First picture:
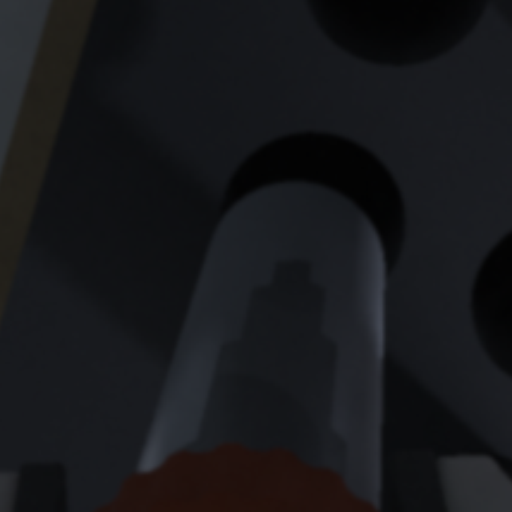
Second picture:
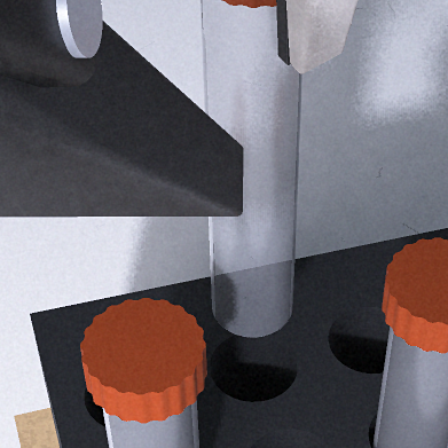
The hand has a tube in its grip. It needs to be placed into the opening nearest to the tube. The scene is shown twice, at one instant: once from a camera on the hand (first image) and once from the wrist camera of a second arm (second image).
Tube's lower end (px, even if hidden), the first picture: (296, 264)
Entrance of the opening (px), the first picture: (312, 223)
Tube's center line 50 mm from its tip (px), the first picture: (262, 465)
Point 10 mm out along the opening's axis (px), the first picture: (308, 250)
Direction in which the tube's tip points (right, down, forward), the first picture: [0.06, -0.26, 0.96]
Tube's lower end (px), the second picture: (252, 309)
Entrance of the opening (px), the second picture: (253, 366)
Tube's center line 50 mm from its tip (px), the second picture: (252, 94)
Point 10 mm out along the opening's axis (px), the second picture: (254, 333)
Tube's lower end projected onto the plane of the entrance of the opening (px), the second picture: (252, 362)
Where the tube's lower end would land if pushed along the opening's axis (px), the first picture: (303, 220)

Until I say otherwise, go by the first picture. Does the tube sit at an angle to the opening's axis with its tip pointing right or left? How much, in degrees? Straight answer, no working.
Right, 0.1°

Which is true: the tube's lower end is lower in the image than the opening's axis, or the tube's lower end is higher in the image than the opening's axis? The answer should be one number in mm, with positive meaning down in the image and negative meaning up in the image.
0

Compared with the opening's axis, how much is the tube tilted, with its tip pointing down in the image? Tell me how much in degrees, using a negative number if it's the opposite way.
0.0

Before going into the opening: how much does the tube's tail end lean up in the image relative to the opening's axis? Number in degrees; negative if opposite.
0.0
